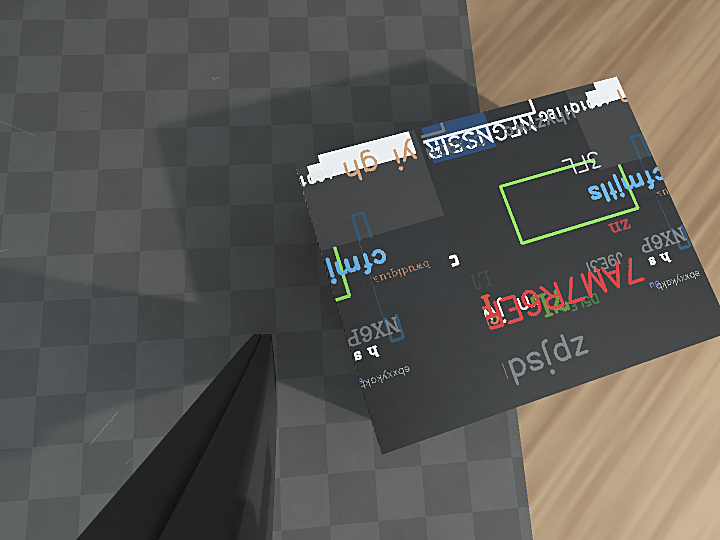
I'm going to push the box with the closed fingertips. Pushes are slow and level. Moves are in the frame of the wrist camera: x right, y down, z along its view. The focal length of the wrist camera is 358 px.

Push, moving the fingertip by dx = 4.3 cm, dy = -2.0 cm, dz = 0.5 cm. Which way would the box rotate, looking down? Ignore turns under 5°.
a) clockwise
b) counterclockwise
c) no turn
c

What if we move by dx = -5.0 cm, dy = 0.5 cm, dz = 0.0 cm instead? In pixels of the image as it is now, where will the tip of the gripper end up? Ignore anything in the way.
(109, 368)

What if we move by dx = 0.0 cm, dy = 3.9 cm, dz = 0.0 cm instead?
(265, 475)
